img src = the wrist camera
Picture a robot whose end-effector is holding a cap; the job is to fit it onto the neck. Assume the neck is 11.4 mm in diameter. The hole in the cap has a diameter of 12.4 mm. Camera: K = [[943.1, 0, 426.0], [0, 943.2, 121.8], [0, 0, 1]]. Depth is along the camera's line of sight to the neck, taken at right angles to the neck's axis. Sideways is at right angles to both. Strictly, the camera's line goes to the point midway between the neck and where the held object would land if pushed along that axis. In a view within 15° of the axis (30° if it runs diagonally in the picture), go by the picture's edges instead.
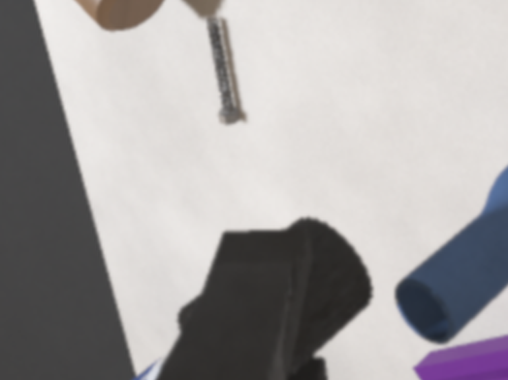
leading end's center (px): (331, 263)
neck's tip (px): (422, 312)
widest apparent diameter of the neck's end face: 79 px
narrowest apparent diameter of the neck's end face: 42 px
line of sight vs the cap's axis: 61°
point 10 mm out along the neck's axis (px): (377, 353)
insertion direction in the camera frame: [0.63, -0.44, 0.64]
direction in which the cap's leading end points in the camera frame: [0.62, -0.48, 0.62]
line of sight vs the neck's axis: 57°
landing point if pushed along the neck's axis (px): (363, 239)
